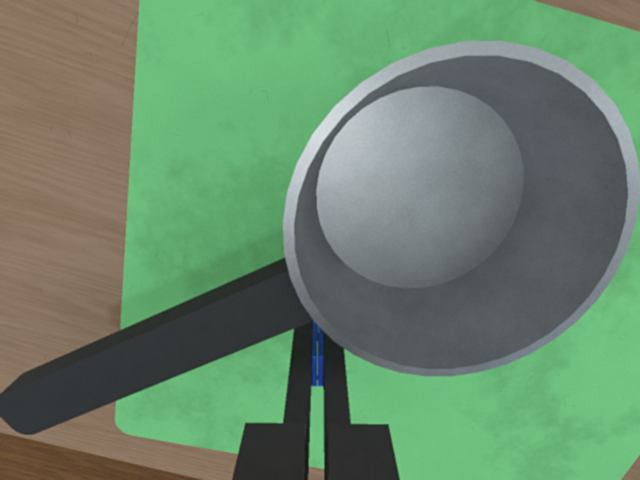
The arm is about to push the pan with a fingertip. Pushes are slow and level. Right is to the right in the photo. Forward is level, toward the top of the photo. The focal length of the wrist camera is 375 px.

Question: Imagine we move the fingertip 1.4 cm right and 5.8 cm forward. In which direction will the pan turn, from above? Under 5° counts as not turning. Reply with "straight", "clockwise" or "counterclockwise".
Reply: clockwise

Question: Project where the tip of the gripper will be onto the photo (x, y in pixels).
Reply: [348, 220]

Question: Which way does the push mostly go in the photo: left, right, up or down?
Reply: up

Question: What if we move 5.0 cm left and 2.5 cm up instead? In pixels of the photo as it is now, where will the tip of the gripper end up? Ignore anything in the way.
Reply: [205, 362]

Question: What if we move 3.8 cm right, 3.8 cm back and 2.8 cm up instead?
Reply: [398, 432]
